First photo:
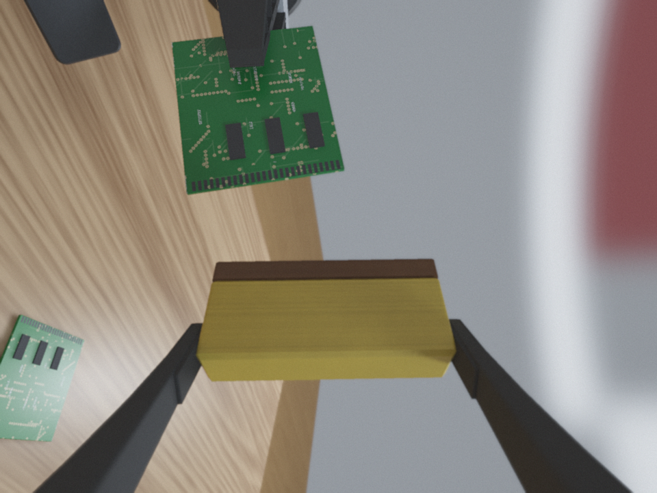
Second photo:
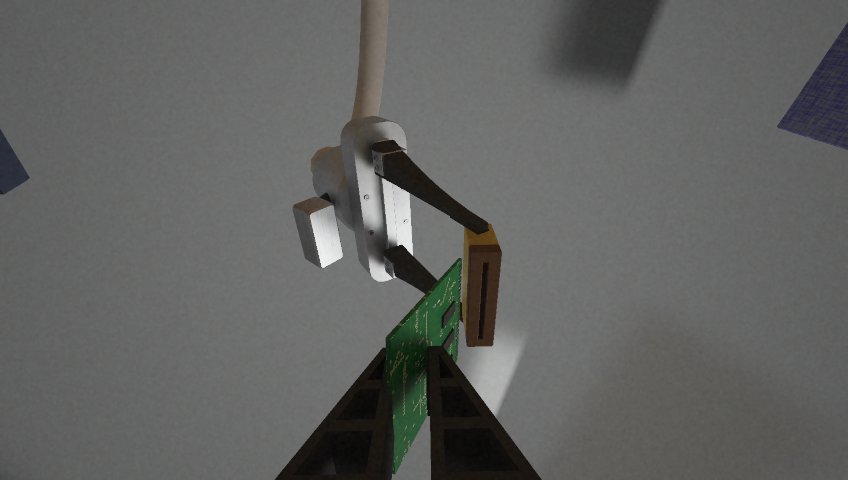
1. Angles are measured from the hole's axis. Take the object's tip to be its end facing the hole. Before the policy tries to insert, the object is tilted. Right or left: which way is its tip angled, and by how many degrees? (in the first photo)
Right, 12.2 degrees
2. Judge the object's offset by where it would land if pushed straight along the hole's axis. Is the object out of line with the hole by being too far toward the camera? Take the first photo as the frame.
Yes
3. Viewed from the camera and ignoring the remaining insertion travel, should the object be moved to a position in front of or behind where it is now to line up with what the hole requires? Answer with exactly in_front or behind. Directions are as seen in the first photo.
behind
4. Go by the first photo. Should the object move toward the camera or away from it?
away
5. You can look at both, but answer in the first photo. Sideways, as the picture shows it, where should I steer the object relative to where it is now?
Further right
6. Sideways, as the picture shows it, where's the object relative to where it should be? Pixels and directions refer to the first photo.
Too far left
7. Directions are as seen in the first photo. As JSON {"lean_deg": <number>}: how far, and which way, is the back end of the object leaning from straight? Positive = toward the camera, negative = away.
{"lean_deg": 23.7}
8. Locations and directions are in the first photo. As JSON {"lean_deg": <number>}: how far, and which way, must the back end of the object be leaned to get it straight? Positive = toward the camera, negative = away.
{"lean_deg": -23.7}
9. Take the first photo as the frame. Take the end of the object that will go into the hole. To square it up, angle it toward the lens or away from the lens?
Toward the lens
